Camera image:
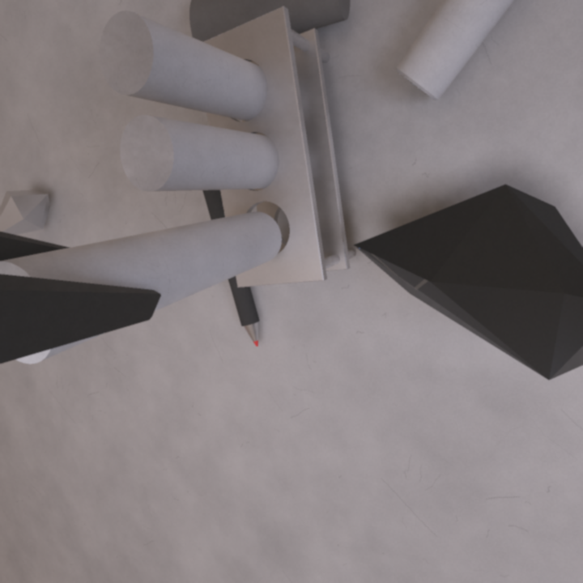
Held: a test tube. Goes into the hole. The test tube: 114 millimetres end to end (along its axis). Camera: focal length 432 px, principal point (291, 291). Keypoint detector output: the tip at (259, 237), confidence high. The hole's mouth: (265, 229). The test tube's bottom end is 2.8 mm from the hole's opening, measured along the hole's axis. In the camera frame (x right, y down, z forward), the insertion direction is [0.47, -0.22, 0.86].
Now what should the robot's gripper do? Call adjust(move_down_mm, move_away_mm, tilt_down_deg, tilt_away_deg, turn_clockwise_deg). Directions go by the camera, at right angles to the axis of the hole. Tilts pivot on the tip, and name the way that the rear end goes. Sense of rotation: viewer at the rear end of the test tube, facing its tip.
adjust(-3.0, -2.5, -3, 4, 0)

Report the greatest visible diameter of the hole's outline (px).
55 px

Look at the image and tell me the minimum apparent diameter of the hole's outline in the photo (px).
46 px

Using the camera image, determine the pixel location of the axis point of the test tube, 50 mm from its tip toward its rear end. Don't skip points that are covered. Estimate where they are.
(192, 258)

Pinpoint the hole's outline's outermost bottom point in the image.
(271, 256)

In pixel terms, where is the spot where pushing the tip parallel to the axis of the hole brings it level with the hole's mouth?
(262, 236)

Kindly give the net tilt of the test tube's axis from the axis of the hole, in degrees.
5°
